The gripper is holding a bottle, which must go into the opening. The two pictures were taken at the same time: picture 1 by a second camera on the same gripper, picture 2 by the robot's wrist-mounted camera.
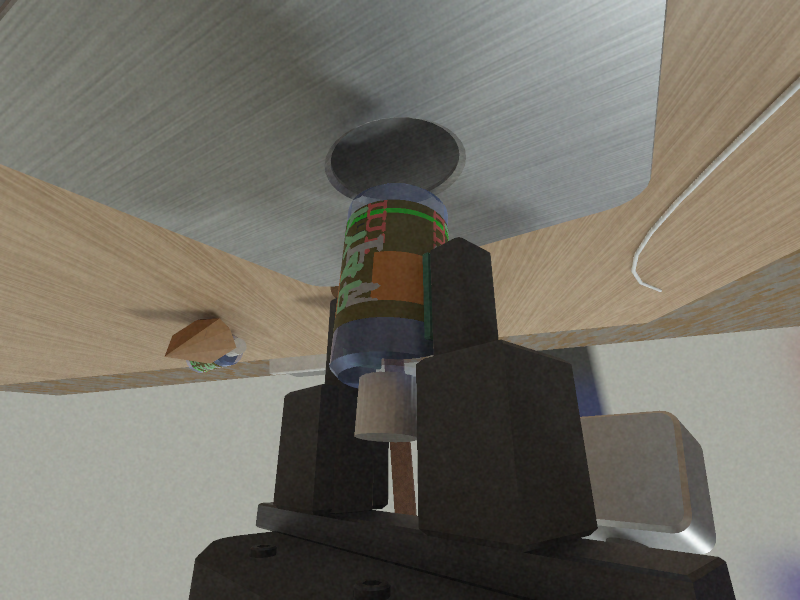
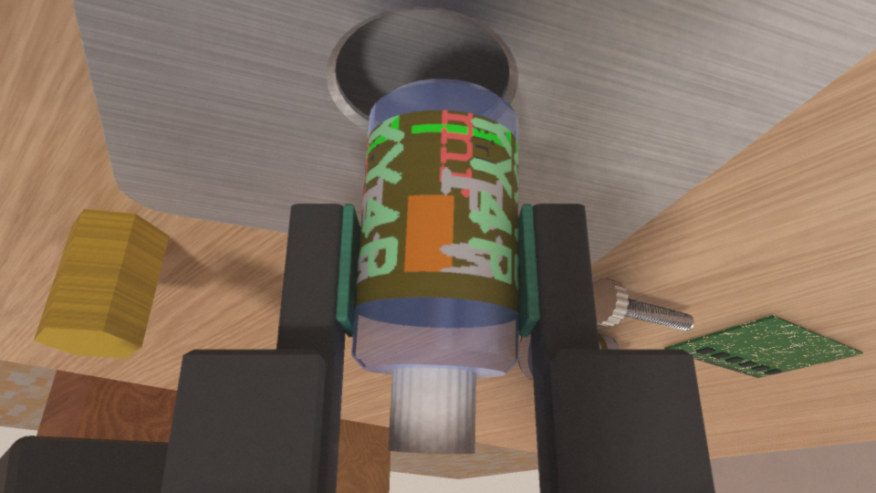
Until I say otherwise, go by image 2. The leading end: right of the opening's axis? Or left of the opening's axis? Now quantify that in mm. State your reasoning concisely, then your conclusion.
Leading end at (443,113), opening at (422,85)
Gap along the axis ≈ 10.0 mm
Pushed straight in, it lands at (443,72)
Its miss has a component of 20.9 px right
Scale that way ≈ 5.2 px/mm
Offset = 20.9 / 5.2 = 4.0 mm
=> 4.0 mm right

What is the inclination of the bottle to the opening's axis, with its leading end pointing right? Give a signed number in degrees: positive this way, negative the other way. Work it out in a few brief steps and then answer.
Leading end at (443,113)
50 mm back along its center line: (433,397)
If it were straight, that would be at (445,387)
The difference has a component of 11.1 px left
At about 6.69 px/mm, that's 11.1 / 6.69 = 1.7 mm
Its tail end leans asin(1.7 / 50) = 2° that way, so its leading end points right
=> 2

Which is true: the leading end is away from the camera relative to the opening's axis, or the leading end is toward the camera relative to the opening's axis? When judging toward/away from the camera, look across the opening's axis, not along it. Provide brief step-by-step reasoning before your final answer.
Image 2: leading end at (443,113), opening at (422,85)
Image 1: leading end at (398,212), opening at (395,168)
Let g be the gap along the axis, d the offset away from image 2's camera, and s the offset to the right in image 2
s ≈ 4.0 mm
In image 2 it looks 4.9 mm out along the axis: 0.73 g + 0.68 d - 0.02 s = 4.9
In image 1 it looks 11.3 mm out along the axis: 0.81 g - 0.41 d + 0.41 s = 11.3
Solving: g = 10.1 mm, d = -3.6 mm
=> Toward

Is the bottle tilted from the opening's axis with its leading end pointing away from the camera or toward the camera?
Toward

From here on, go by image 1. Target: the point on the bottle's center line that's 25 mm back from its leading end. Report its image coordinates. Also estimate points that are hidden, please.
(394,294)

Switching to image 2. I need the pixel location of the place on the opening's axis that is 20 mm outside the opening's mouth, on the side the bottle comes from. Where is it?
(421,170)

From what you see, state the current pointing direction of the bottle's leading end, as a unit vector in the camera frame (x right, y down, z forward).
[0.04, -0.96, 0.29]

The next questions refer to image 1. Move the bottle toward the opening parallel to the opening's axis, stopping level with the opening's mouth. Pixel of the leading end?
(395,180)

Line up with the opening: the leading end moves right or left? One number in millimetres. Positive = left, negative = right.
-0.4

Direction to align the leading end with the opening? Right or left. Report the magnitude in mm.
0.4 mm right
